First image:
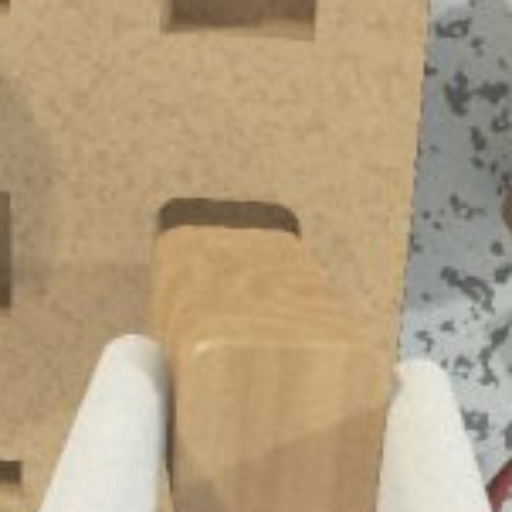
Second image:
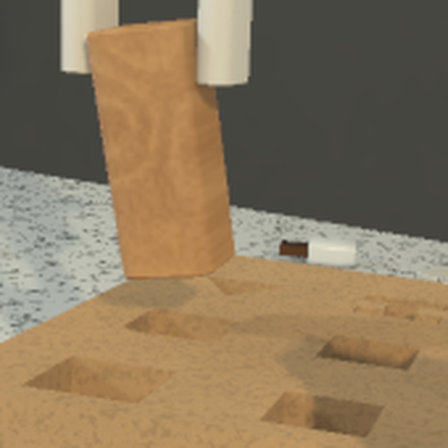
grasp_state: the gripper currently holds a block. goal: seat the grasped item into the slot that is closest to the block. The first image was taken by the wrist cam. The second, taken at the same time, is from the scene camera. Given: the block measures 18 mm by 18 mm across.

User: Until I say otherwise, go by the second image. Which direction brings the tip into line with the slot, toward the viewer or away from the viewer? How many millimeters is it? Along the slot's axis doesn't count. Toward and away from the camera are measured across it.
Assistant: 0 mm
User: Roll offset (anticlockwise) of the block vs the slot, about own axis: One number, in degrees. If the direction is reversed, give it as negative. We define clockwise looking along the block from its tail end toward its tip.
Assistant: -2
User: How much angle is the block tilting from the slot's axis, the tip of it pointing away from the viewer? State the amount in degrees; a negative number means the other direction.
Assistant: 2
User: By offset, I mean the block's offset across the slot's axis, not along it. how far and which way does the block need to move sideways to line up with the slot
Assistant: 1 mm right
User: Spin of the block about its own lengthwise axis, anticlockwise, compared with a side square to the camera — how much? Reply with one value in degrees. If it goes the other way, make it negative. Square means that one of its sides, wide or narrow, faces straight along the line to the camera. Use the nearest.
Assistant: -22
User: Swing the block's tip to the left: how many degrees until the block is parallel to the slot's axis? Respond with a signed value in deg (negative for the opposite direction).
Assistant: 11
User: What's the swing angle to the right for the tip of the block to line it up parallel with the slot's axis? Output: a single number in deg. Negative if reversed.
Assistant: -11
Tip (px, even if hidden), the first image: (227, 301)
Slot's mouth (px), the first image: (225, 270)
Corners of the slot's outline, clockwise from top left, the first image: (154, 195), (302, 204), (293, 343), (151, 333)
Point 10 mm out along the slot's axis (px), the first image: (219, 297)
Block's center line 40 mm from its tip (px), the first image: (275, 427)
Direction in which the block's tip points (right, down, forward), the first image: [-0.17, -0.21, 0.96]
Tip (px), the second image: (180, 266)
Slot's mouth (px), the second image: (182, 324)
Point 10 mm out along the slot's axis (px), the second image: (185, 273)
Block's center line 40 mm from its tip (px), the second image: (150, 47)
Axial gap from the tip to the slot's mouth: 11 mm
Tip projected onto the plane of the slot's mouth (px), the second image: (177, 324)
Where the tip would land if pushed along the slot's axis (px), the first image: (233, 270)
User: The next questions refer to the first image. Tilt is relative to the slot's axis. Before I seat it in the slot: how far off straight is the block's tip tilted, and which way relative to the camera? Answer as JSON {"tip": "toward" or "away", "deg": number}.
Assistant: {"tip": "away", "deg": 6}
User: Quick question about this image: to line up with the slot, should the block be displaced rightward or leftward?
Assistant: It should be displaced leftward.
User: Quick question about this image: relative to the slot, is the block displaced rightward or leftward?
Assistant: It's displaced rightward.
